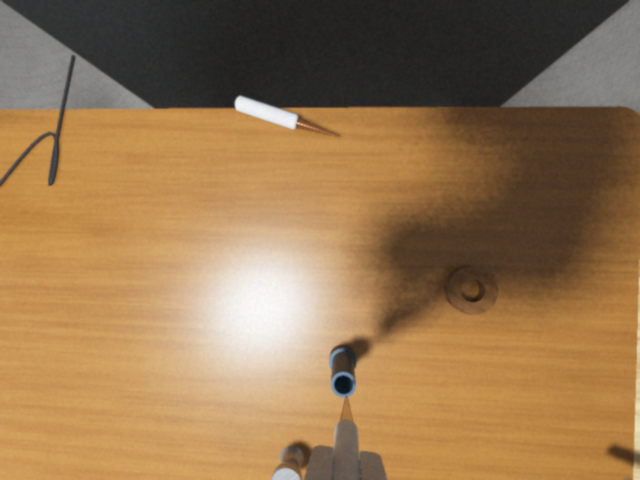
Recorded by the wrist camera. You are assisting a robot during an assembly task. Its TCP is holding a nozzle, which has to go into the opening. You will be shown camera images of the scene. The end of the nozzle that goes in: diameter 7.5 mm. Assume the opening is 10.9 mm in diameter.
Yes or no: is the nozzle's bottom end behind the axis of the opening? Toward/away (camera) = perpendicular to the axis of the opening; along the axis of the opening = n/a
Yes

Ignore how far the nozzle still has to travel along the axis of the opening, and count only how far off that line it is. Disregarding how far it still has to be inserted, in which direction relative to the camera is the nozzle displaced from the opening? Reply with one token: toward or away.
away

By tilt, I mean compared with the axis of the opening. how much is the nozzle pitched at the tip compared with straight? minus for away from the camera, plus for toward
-3.2°

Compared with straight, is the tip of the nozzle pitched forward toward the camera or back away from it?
The tip is pitched back away from the camera.

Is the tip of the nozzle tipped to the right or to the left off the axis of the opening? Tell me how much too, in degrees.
1.5° right
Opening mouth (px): [343, 384]
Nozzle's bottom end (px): [346, 397]
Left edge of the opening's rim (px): [333, 384]
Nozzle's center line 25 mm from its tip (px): [346, 423]
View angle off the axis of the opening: 26.0°
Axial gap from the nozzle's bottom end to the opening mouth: 10.9 mm
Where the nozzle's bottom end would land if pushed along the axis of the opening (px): [346, 386]
